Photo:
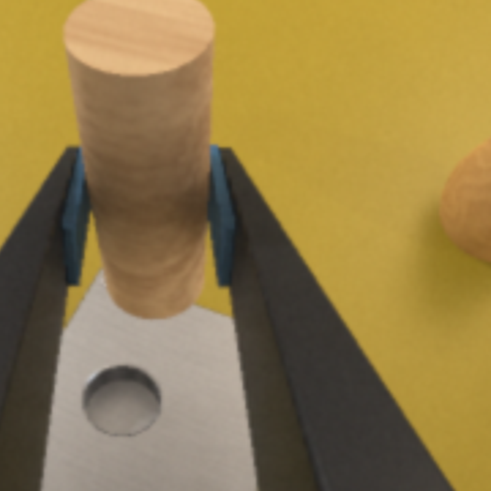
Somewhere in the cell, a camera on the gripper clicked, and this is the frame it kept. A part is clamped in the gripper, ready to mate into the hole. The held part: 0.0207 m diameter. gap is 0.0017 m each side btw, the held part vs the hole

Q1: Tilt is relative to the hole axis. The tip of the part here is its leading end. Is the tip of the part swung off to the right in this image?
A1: Yes.
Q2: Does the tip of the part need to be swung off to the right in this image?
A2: No.
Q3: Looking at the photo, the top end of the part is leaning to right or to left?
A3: left
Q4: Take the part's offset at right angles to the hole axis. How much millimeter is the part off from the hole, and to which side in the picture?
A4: 9.6 mm to the right
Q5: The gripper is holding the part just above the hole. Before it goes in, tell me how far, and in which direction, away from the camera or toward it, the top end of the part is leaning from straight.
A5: 1.8 degrees, away from the camera
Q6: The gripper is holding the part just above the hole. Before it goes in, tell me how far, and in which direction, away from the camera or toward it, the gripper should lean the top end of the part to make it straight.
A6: 1.8 degrees, toward the camera
